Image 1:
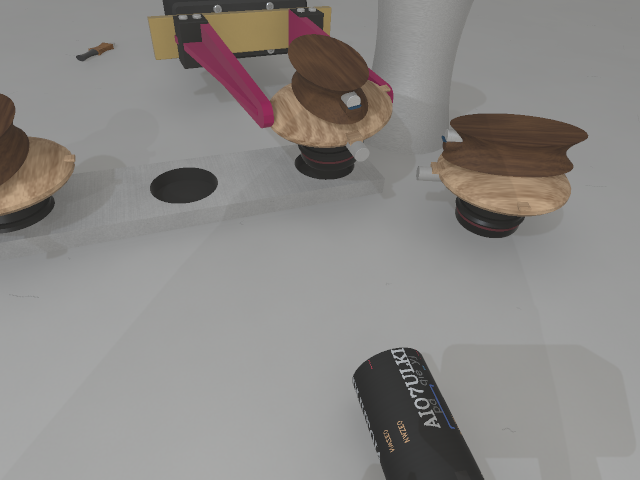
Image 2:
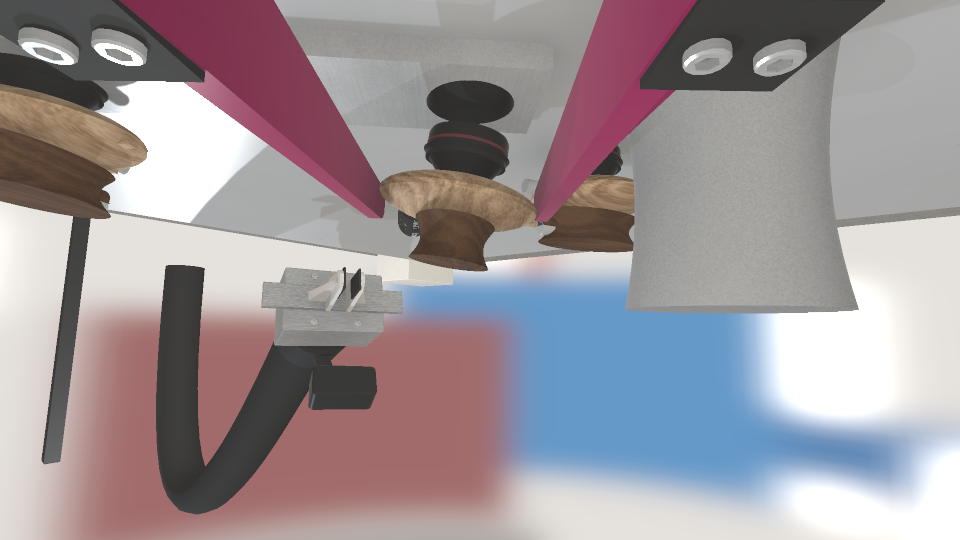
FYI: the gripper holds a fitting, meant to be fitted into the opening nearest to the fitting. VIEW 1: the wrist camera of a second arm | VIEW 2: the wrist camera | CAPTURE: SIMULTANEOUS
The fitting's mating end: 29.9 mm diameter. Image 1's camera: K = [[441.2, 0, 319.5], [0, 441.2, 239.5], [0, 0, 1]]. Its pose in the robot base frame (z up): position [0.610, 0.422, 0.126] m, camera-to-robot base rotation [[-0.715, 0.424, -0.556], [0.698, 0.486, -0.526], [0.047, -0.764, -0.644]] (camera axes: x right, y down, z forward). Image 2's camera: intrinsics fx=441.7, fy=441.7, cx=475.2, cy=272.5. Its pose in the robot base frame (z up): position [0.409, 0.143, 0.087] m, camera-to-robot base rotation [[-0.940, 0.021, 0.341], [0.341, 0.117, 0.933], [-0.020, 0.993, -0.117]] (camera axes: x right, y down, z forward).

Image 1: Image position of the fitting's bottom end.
(331, 153)

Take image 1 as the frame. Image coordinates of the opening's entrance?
(324, 163)

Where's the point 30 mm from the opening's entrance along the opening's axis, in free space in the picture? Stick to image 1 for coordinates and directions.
(327, 108)

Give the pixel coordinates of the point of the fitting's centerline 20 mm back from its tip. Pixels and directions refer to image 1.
(329, 117)

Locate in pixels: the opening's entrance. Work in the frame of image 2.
(470, 104)

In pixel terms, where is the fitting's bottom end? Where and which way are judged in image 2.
(469, 137)

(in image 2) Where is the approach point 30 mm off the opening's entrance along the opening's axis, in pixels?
(468, 185)

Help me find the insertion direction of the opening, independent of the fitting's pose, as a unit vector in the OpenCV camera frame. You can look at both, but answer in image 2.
[0.02, -0.99, 0.12]

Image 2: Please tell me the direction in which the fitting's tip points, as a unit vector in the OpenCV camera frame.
[0.16, -0.99, 0.05]

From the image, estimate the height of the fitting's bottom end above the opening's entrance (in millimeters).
9

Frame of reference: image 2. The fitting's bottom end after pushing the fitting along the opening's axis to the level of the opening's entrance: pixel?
(470, 113)

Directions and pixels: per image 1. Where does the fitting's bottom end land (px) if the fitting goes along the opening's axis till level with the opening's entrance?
(329, 169)

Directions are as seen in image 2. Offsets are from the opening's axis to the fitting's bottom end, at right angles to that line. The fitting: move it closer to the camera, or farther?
Closer

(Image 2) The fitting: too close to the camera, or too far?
Too far

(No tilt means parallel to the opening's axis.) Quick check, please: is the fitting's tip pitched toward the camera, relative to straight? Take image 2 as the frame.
Yes

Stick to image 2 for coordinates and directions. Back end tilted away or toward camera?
away

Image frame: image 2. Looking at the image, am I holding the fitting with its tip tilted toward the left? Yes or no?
No

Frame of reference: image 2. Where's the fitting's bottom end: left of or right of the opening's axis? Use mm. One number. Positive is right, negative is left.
0
